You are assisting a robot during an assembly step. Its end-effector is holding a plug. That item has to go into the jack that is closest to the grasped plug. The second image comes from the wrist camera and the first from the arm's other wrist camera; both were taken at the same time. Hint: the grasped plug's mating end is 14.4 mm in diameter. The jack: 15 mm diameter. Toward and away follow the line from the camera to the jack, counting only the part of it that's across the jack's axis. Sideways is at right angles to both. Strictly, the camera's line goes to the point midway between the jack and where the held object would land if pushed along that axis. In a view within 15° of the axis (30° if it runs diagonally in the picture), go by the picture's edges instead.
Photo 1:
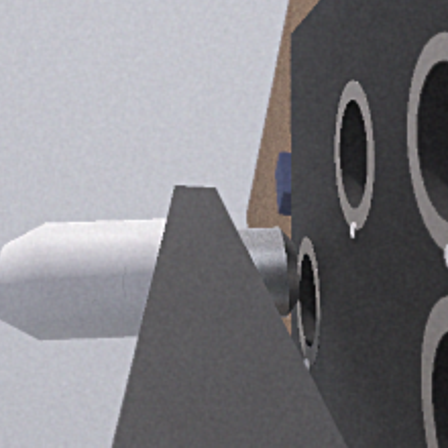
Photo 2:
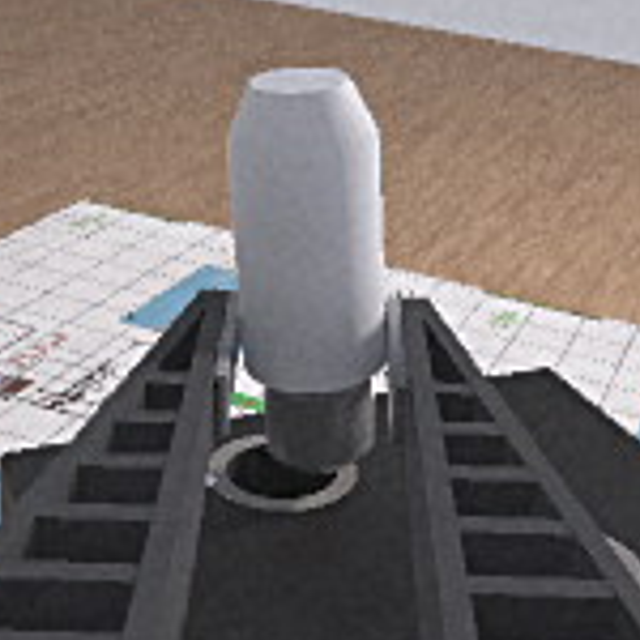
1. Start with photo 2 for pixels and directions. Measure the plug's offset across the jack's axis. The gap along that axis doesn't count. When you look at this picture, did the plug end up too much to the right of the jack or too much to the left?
right
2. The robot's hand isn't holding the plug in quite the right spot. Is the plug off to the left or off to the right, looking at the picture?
It's off to the right.
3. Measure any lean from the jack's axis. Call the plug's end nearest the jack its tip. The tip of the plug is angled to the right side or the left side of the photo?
It is angled to the right side.
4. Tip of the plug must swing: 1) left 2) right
1
